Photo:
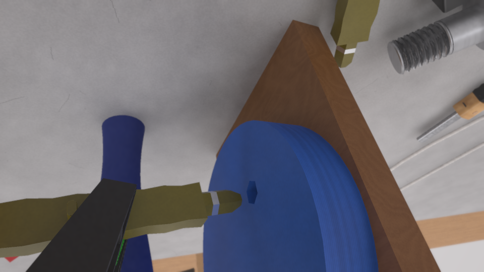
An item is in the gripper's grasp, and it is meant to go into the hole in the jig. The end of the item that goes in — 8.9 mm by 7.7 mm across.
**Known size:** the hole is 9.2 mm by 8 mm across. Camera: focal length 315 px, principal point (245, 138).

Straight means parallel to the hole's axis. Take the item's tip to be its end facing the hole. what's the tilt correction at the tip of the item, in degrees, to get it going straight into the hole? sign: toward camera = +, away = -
+2°
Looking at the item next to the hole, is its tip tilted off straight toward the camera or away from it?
Its tip is tilted off away from the camera.
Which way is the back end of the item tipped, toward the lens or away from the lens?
Toward the lens
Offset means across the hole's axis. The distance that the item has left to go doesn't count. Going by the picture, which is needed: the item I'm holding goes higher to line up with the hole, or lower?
higher
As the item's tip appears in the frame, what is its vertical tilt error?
Tip tilted up
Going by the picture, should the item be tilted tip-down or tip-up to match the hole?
tip-down
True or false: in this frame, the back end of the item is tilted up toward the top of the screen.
False
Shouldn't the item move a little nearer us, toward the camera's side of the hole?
Yes
